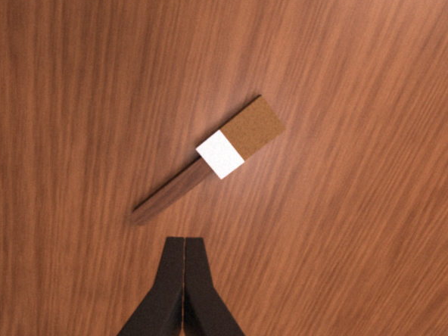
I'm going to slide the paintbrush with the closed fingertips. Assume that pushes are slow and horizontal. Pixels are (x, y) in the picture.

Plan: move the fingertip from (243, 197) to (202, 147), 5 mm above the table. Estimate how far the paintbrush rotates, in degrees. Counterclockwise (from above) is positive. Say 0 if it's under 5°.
25
